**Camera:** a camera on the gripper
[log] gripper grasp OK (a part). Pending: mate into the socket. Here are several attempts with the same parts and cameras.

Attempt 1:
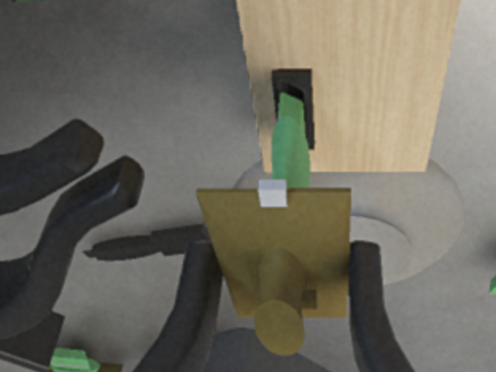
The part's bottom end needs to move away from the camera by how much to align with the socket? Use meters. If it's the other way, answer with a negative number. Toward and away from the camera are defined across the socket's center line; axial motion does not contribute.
0.0000
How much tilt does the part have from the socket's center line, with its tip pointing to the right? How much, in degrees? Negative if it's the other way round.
0
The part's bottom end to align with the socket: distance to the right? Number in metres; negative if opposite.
0.0000
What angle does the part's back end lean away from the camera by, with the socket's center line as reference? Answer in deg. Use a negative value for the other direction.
0
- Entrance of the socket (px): (294, 115)
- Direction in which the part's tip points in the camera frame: [0.00, -0.81, 0.59]

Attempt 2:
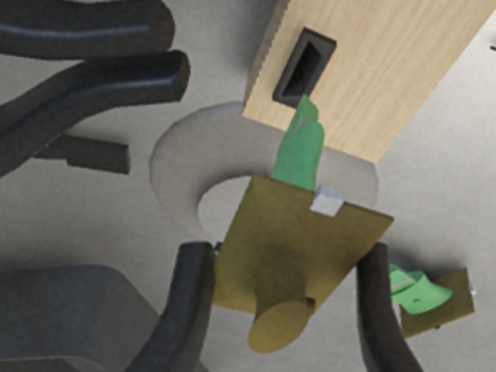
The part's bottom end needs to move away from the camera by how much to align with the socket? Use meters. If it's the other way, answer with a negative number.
0.0000
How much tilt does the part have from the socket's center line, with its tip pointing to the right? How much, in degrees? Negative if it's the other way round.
+2
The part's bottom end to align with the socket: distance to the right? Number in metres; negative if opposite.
0.0000
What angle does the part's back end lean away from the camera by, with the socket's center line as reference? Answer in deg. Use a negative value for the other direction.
-1
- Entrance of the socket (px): (302, 74)
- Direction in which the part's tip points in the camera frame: [0.03, -0.80, 0.60]

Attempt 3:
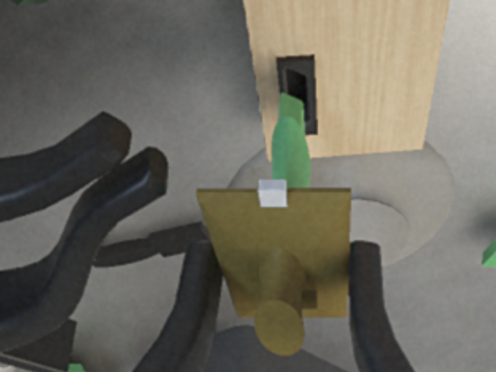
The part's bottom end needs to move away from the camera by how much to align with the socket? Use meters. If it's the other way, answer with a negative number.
+0.0010
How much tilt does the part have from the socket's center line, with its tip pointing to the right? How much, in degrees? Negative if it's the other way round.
+6
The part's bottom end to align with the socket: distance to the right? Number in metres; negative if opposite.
+0.0021
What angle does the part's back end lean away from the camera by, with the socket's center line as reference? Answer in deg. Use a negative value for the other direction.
0
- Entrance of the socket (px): (298, 101)
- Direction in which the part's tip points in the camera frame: [0.00, -0.81, 0.59]

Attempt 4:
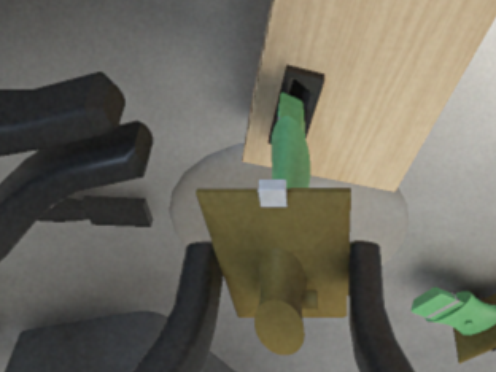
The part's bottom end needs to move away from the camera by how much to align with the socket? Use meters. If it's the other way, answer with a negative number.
-0.0001
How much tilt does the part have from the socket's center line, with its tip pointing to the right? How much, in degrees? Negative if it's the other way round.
0
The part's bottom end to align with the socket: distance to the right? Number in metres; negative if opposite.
0.0000
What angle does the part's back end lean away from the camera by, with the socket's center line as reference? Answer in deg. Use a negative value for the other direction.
0
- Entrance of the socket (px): (294, 114)
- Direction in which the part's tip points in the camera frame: [0.00, -0.81, 0.59]

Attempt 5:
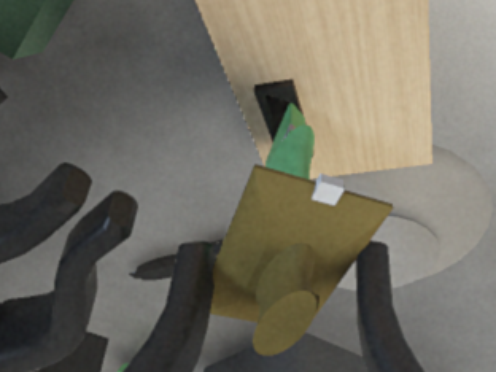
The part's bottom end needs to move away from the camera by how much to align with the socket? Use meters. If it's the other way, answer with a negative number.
-0.0019
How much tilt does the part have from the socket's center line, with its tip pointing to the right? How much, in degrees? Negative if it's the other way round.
-2
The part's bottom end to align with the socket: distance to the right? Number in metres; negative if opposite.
-0.0006
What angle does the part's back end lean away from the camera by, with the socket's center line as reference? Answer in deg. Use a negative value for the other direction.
-7
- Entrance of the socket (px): (285, 126)
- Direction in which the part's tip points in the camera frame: [-0.05, -0.75, 0.66]
